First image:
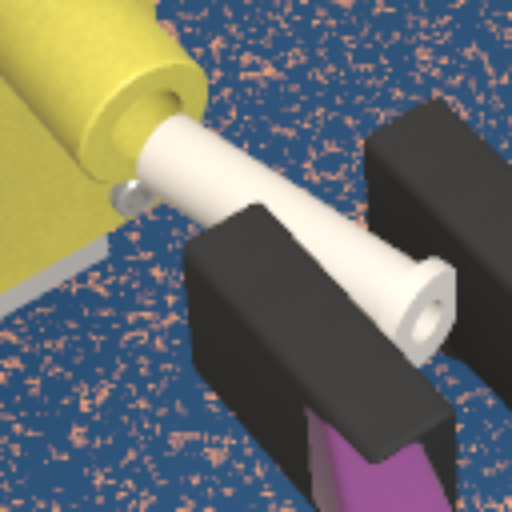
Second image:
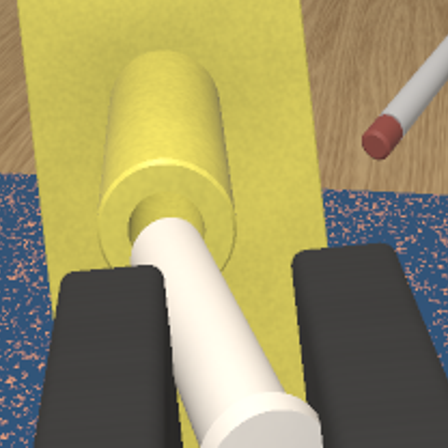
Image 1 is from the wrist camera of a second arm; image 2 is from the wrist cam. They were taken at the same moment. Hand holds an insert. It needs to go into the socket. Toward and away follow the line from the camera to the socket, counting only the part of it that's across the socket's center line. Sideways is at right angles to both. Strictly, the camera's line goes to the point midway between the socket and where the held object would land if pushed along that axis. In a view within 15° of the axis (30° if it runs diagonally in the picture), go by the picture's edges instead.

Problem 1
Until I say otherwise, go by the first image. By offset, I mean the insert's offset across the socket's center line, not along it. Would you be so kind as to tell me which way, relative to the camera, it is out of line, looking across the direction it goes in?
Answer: Away from the camera
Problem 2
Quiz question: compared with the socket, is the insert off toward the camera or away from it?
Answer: Away from it
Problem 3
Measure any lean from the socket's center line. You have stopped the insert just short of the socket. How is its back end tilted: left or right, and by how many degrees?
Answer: Right, 13°
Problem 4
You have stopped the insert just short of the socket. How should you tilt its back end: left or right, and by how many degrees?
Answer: Left, 13°
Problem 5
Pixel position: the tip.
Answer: [164, 151]
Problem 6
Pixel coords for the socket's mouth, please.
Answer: [146, 124]
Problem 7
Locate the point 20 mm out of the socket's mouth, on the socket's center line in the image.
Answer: [268, 260]
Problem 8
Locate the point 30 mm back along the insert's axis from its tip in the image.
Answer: [412, 312]
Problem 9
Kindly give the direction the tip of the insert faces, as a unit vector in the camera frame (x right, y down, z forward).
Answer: [-0.74, -0.38, 0.56]
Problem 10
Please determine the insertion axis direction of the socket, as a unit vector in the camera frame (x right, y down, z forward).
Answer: [-0.56, -0.50, 0.66]
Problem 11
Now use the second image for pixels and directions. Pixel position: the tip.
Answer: [167, 256]
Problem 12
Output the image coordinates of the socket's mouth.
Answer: [166, 230]
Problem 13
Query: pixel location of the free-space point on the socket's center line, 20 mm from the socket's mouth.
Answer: [168, 359]
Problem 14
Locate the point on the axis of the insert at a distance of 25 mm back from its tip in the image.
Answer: [244, 422]
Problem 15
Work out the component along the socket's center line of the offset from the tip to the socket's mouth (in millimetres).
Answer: 2.9 mm
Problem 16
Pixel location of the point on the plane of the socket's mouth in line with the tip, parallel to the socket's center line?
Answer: [167, 240]
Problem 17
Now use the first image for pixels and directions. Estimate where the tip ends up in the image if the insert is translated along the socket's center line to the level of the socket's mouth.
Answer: [147, 131]
